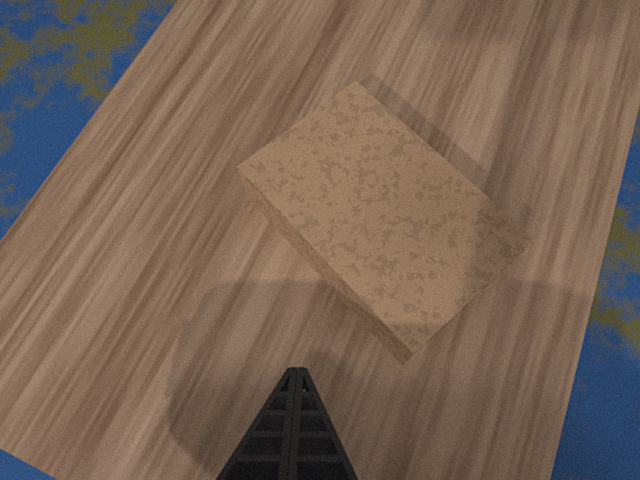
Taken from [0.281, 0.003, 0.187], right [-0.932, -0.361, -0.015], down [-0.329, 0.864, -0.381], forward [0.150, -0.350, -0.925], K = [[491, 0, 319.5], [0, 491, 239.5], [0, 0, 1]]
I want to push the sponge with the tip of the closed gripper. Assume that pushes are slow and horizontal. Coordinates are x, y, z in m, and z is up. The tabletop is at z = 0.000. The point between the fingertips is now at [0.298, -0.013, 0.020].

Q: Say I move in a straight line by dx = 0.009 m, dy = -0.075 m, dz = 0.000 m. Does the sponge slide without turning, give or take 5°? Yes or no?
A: No

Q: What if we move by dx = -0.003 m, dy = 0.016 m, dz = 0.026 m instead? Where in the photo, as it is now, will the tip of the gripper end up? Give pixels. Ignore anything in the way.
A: [279, 424]

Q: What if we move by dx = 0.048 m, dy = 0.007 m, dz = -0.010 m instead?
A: [167, 347]
